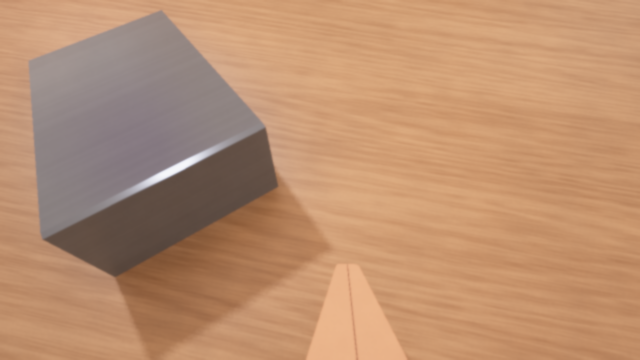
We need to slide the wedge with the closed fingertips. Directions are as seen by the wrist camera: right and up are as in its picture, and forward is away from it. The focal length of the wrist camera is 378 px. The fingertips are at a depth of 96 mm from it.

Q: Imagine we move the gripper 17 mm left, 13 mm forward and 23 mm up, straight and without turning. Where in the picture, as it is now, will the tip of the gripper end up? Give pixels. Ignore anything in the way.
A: (286, 180)

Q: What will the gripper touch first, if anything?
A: Nothing

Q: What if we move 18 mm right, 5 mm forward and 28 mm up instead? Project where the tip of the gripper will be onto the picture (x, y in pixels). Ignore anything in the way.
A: (413, 160)
